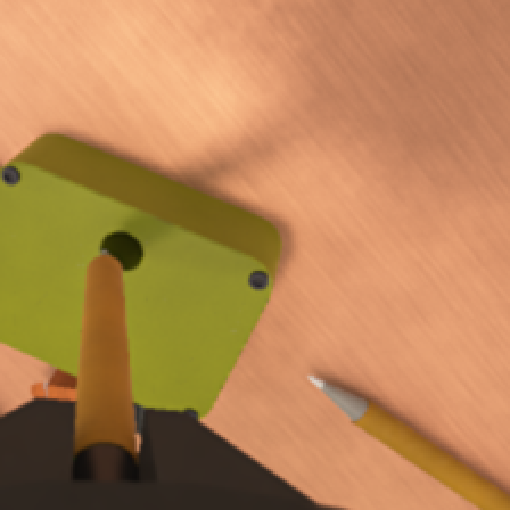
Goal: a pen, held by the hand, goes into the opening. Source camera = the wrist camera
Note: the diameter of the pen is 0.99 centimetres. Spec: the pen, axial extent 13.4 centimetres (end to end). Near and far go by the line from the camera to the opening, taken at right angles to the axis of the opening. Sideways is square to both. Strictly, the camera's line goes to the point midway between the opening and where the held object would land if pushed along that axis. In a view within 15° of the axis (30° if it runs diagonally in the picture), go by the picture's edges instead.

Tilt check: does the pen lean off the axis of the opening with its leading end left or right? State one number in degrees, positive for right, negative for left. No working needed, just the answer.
-9
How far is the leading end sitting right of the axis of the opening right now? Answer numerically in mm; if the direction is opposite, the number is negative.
-4.3
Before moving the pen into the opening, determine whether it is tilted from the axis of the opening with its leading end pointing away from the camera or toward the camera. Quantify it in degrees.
19° away
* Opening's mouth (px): [121, 252]
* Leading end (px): [104, 252]
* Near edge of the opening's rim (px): [132, 235]
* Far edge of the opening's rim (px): [111, 267]
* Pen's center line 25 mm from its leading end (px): [104, 276]
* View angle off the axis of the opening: 31°
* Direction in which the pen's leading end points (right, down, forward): [0.00, -0.34, 0.94]
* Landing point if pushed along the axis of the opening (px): [108, 246]
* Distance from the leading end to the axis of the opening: 4.4 mm
